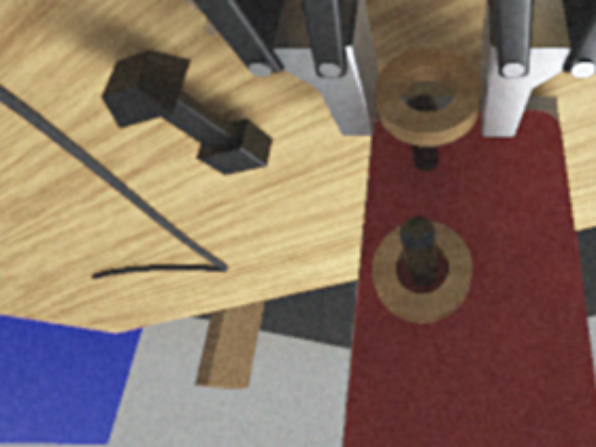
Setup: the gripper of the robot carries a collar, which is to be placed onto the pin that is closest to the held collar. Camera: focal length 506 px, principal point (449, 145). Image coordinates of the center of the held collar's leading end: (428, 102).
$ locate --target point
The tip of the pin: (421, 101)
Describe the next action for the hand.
It's lined up and straight, so slide it straight on.
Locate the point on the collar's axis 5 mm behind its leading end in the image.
(428, 91)
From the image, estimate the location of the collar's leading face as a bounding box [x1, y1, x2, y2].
[377, 63, 479, 146]
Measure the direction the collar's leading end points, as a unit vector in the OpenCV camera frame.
[0.00, 0.52, 0.85]
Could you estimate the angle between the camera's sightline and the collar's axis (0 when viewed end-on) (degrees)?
36.2°
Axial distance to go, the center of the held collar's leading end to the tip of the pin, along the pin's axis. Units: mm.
0.2 mm
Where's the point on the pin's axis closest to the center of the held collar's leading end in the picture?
(421, 101)
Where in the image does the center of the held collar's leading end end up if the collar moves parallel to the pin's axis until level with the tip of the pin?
(428, 102)
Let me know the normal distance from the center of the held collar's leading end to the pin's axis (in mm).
2.1 mm
